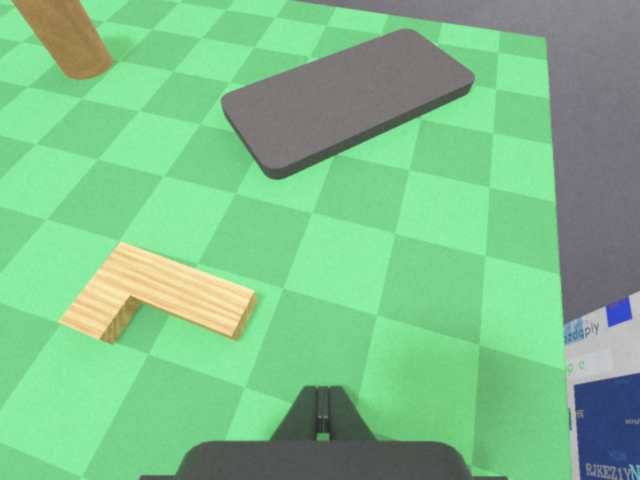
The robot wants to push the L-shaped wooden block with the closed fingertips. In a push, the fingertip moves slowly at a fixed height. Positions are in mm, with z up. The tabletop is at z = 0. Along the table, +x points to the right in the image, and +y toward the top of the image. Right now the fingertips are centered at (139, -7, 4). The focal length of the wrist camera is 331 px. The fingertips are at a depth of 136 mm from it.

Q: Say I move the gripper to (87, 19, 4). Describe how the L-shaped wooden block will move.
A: It slides along with almost no turn.

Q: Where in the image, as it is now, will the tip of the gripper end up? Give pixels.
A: (208, 328)

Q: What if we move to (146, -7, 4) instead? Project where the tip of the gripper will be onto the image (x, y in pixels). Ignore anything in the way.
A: (340, 393)
